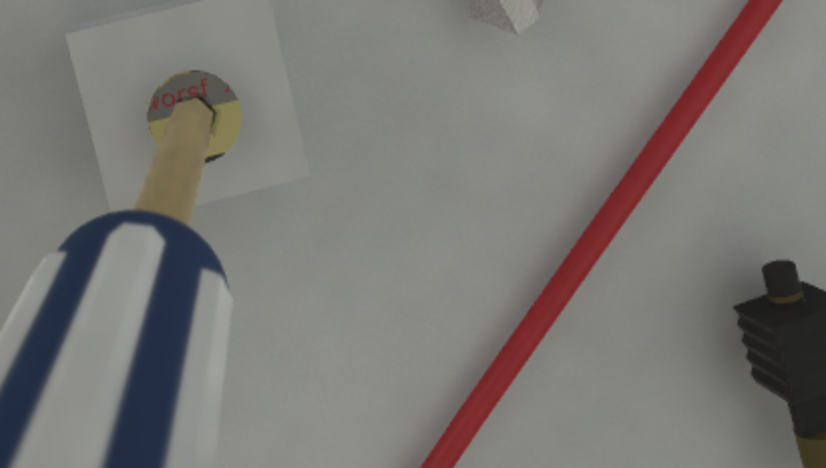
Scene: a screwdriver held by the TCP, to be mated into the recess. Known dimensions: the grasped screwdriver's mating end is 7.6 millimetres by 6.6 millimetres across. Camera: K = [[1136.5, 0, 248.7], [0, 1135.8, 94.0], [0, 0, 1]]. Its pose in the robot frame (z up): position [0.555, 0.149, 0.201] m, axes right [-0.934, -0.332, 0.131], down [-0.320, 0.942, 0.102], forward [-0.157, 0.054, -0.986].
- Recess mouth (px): (195, 118)
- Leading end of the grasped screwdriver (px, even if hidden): (192, 117)
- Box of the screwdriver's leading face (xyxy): [174, 100, 209, 135]
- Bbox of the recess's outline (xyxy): [174, 97, 216, 139]
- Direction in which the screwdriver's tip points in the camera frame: [0.03, -0.24, 0.97]
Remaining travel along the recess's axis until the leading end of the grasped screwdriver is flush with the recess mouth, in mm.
Unclear when looking along the axis: about 7 to 29 mm. A side view would help.
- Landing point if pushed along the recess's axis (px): (186, 109)
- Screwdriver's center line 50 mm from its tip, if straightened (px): (223, 165)
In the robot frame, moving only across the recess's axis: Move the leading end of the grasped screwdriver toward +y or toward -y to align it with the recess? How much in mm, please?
+y, 1.1 mm
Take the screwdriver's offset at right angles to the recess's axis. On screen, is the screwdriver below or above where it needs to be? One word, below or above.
above
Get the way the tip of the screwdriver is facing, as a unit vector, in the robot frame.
[-0.10, -0.19, -0.98]
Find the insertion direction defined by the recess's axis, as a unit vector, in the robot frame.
[0.00, 0.00, -1.00]
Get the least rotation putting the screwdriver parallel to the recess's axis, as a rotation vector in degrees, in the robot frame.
[11, -6, 0]
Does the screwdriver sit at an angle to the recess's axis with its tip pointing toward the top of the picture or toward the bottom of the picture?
Up
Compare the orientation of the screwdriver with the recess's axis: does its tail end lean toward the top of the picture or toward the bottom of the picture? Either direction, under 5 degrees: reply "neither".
Down
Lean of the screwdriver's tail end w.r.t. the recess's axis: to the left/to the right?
Left
